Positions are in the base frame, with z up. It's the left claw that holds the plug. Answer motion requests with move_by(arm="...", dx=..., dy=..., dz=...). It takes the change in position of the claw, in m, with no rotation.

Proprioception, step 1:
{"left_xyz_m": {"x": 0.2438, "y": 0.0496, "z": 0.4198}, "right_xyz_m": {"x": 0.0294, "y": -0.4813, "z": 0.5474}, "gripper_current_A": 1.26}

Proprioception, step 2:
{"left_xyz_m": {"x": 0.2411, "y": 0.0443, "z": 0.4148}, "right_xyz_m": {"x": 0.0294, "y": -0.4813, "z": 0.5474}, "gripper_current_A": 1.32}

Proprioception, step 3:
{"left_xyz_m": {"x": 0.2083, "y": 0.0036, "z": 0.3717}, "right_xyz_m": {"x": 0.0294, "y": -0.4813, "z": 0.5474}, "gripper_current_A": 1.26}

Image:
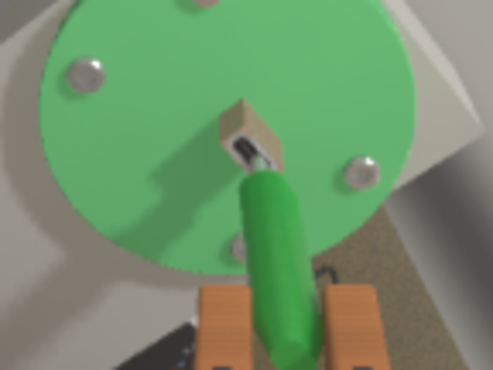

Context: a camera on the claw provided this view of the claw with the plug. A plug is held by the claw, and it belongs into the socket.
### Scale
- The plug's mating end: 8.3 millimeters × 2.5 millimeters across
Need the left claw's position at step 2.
{"x": 0.2411, "y": 0.0443, "z": 0.4148}

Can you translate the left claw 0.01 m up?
move_by(arm="left", dx=0.0000, dy=0.0000, dz=0.0100)
